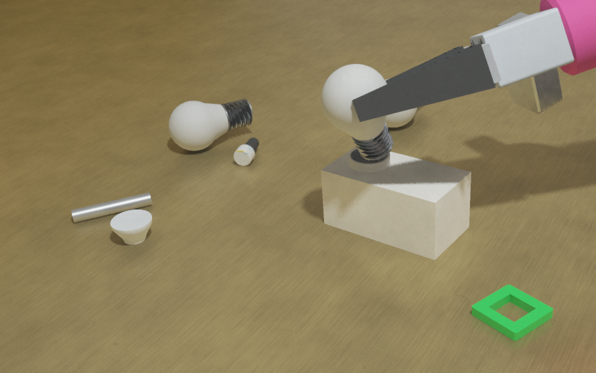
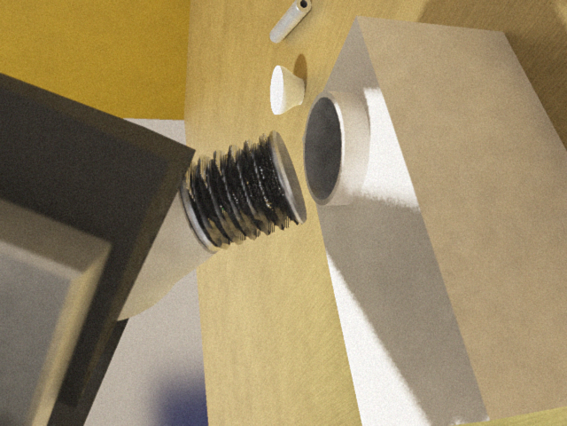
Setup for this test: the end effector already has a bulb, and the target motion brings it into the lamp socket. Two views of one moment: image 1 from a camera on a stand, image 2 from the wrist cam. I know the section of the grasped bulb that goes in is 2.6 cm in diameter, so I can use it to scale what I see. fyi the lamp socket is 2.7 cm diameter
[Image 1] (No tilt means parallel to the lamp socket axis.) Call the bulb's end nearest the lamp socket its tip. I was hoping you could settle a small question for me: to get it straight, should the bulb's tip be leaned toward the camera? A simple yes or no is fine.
Yes
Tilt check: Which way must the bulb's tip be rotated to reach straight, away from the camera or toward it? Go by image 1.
The tip must be rotated 27° toward the camera.
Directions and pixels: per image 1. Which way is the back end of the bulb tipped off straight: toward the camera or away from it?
The back end is tipped toward the camera.
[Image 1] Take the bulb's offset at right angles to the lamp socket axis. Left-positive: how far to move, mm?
5 mm
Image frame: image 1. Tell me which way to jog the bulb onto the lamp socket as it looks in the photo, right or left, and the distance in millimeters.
Left, 5 millimeters
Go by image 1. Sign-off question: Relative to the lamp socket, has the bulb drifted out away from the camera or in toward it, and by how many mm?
In toward the camera, 6 mm
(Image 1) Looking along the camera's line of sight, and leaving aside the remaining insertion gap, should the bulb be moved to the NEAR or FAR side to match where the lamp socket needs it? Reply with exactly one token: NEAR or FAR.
FAR
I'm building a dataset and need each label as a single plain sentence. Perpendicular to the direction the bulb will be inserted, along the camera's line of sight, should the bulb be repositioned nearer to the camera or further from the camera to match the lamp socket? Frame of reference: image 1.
It should be repositioned further from the camera.
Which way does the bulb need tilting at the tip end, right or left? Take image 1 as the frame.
Left
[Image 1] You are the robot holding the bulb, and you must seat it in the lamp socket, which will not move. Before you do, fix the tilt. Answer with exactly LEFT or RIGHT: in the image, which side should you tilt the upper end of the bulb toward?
RIGHT
